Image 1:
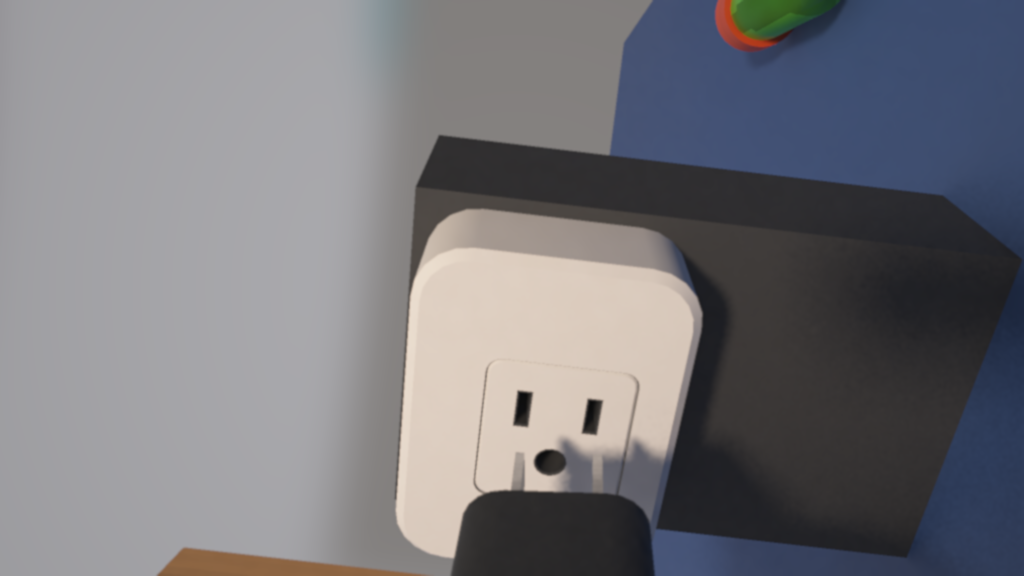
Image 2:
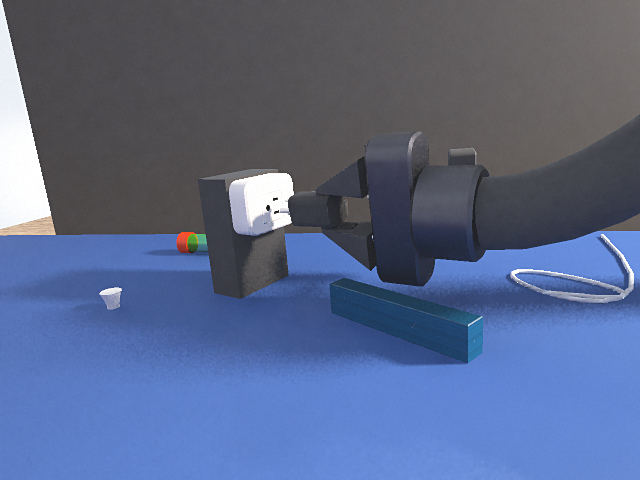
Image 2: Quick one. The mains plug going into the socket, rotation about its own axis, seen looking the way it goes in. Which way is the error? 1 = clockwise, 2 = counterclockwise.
2

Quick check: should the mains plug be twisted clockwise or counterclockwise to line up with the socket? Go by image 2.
clockwise

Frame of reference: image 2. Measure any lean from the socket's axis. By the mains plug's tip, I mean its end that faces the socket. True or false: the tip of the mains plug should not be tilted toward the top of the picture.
False

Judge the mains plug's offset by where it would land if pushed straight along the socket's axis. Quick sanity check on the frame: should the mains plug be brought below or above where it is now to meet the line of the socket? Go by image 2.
Above
